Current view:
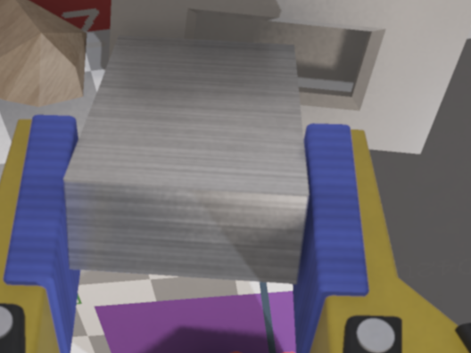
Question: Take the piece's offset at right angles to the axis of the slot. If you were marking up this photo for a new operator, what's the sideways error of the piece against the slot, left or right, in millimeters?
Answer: Left, 15 mm

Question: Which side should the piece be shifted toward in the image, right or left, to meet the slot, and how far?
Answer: Right, 15 mm

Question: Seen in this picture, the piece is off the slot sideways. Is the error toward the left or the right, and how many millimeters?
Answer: Toward the left, 15 mm

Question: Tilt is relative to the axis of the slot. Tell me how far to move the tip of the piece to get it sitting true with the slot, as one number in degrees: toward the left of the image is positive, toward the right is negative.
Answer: 2°

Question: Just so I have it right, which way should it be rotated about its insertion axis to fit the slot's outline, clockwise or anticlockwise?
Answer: Clockwise

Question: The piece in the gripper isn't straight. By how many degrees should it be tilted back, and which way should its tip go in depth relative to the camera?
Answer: 13°, tip toward the camera

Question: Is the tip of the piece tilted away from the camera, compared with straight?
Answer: Yes

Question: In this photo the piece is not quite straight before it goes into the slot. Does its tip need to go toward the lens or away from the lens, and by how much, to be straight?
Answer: Toward the lens, 13°
